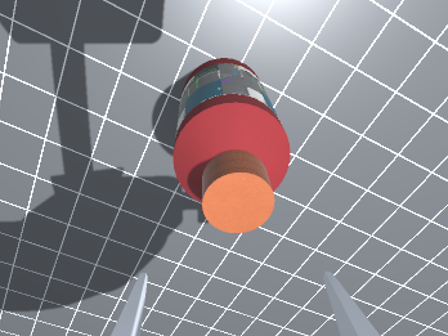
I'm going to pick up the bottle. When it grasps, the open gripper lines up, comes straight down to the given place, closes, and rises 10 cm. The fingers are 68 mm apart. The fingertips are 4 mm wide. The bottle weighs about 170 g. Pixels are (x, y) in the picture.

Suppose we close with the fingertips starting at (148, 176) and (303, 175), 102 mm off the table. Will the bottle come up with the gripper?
Yes.
